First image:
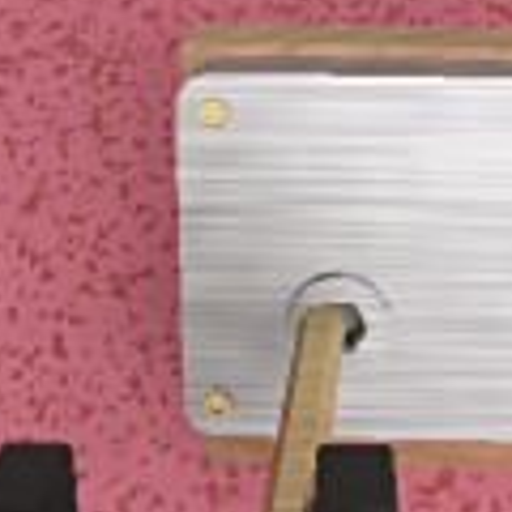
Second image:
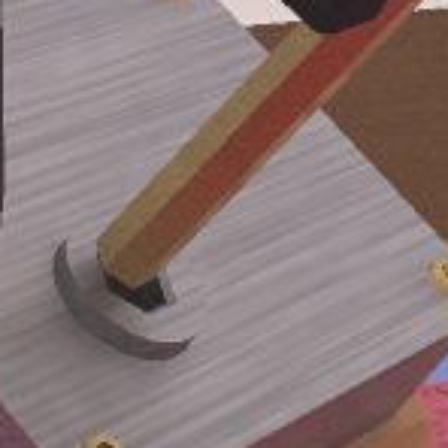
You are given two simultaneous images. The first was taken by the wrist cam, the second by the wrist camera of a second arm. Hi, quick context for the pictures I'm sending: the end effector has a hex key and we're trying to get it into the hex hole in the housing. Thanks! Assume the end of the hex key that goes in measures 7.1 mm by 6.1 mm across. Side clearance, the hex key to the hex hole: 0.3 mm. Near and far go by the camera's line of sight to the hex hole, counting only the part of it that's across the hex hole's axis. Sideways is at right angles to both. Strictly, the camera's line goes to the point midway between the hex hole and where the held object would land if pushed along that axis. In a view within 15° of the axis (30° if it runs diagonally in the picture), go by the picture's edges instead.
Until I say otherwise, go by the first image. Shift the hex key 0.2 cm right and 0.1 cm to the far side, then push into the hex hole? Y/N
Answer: No. Tilt the hex key's tail end 6° to the near side, pivoting on its tip. Then make that move, and slide it straight in.
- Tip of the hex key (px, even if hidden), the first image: (322, 322)
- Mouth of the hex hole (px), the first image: (338, 327)
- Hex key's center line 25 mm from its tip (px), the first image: (309, 400)
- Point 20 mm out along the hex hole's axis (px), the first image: (333, 376)
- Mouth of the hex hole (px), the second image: (137, 278)
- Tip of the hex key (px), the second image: (122, 261)
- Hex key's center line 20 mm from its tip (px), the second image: (236, 142)
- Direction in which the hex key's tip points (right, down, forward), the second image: [-0.54, 0.65, 0.53]
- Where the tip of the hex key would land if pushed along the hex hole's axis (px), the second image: (113, 272)
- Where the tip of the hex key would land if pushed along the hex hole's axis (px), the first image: (323, 318)
